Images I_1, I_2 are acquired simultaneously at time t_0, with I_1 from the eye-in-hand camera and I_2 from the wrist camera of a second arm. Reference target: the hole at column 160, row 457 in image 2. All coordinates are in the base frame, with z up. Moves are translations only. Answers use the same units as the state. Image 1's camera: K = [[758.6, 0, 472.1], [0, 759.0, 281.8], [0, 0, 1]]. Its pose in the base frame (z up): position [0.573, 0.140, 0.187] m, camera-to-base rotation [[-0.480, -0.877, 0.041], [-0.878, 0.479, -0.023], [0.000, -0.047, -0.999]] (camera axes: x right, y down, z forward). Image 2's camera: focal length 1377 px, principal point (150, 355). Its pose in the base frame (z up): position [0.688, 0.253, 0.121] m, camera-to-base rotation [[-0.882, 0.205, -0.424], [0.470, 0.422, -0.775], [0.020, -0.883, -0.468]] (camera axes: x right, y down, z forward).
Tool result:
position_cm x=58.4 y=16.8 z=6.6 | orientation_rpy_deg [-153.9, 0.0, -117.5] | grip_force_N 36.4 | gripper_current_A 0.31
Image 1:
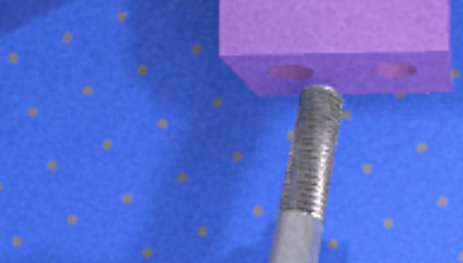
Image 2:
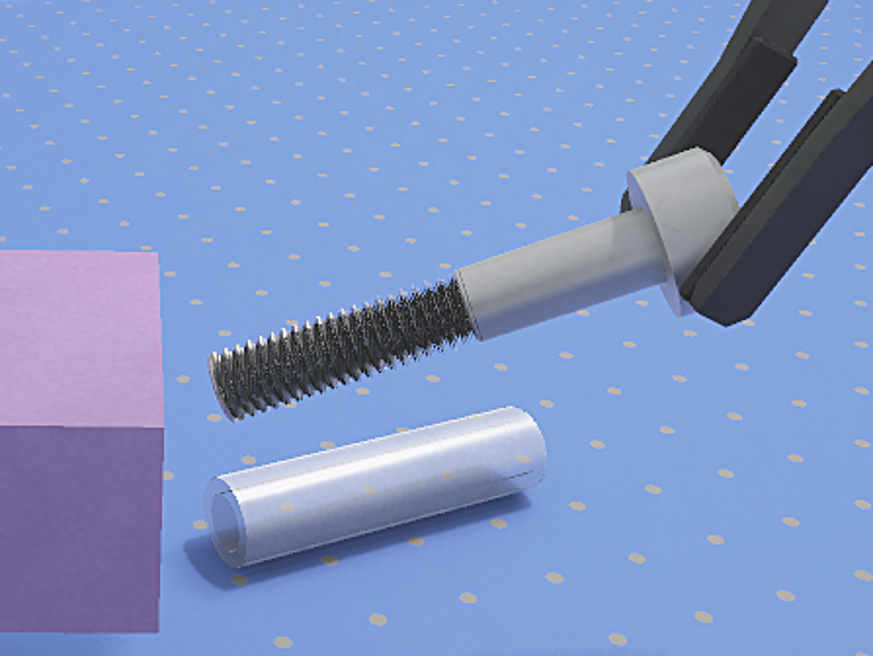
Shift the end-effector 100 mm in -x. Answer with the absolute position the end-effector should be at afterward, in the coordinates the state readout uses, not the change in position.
x=48.4 y=16.8 z=6.6
